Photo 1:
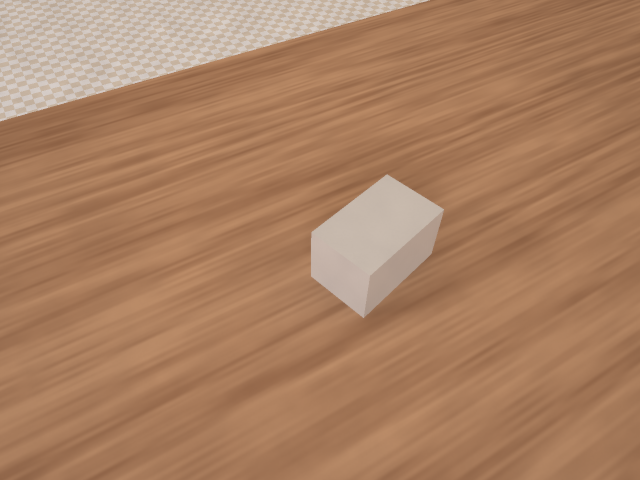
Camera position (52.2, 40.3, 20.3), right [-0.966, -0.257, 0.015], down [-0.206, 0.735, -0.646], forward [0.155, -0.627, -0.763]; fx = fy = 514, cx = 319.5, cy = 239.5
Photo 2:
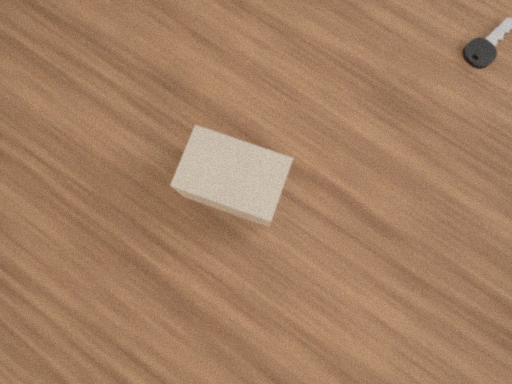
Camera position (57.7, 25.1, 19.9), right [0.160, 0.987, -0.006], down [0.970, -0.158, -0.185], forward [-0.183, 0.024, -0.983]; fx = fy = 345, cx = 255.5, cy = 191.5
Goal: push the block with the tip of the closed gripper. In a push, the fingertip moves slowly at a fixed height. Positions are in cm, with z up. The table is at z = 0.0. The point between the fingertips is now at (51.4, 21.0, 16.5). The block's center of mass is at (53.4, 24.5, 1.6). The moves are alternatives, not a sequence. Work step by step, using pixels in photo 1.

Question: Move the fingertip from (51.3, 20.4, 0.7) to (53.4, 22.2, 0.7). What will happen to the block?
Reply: Center of mass: (375, 243)
Path: (427, 206) to (381, 222)
Looking along the push, its line passes 1.7 cm right of the center of mass.
Pushing on the right turns it counterclockwise.
Answer: It slides, and turns counterclockwise by about 20° (seen from above).

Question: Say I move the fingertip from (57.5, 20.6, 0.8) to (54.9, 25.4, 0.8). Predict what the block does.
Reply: Center of mass: (375, 243)
Path: (314, 186) to (339, 263)
Looking along the push, its line passes 1.8 cm right of the center of mass.
Pushing on the right turns it counterclockwise.
Answer: It slides, and turns counterclockwise by about 30° (seen from above).

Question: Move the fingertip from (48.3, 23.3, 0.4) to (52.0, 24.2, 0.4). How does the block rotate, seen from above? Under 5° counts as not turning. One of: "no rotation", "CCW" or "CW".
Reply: Center of mass: (375, 243)
Path: (480, 263) to (401, 260)
The line of the push goes through the center of mass.
The fingertip meets that side 42° from head-on, so it slides along it, and the force ends up right of the center of mass.
That turns it counterclockwise.
Answer: CCW

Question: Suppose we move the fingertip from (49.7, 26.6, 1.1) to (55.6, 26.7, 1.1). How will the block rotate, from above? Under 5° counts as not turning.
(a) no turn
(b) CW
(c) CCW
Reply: Center of mass: (375, 243)
Path: (446, 303) to (318, 277)
Looking along the push, its line passes 2.2 cm left of the center of mass.
Pushing on the left turns it clockwise.
Answer: b

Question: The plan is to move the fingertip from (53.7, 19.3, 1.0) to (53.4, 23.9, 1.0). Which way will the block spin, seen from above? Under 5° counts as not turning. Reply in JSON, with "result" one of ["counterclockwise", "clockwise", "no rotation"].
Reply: Center of mass: (375, 243)
Path: (386, 180) to (375, 243)
The line of the push goes through the center of mass.
That leaves almost no lever to turn it.
Answer: {"result": "no rotation"}

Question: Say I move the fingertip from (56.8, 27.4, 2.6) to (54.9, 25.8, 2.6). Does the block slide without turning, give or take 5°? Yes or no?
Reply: Center of mass: (375, 243)
Path: (287, 264) to (338, 245)
The line of the push goes through the center of mass.
That leaves almost no lever to turn it.
Answer: Yes
